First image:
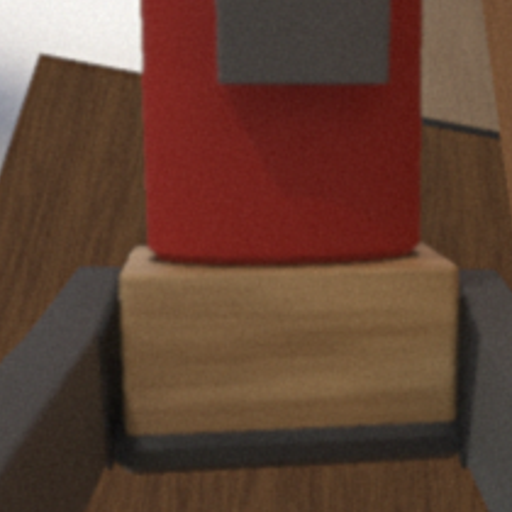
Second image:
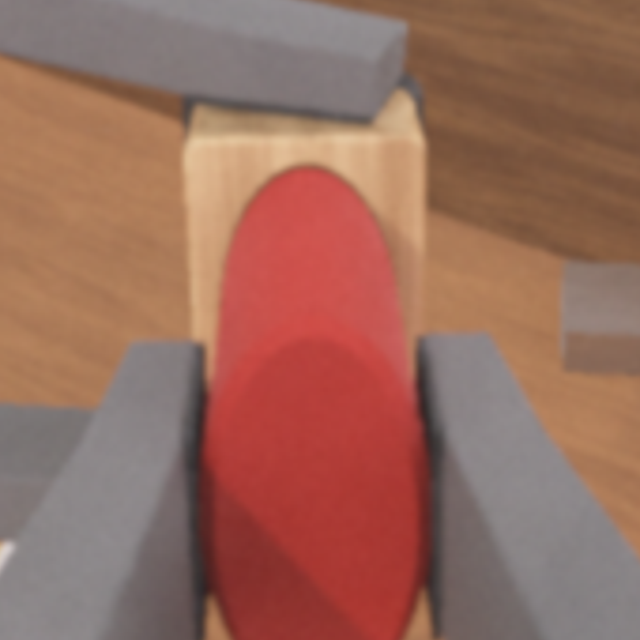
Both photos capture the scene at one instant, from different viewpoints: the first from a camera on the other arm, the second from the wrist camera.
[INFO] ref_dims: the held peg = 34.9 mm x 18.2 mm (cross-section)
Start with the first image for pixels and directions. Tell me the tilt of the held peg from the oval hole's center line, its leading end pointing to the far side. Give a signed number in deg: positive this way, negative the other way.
0.0
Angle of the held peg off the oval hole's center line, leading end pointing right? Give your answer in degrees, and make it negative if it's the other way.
0.0
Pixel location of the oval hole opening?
[286, 255]
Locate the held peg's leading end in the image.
[286, 254]
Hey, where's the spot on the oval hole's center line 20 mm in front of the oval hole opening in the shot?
[284, 97]
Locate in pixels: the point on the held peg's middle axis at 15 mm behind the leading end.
[284, 136]
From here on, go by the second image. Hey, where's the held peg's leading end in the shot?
[309, 330]
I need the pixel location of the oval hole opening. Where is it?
[309, 329]
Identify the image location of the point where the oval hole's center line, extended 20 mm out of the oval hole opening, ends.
[312, 414]
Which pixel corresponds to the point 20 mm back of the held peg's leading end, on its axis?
[312, 415]
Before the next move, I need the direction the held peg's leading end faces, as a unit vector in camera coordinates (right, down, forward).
[-0.05, -0.39, 0.92]
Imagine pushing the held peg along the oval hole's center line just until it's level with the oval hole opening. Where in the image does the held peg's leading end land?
[309, 329]
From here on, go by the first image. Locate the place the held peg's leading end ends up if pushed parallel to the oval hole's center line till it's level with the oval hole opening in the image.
[286, 255]
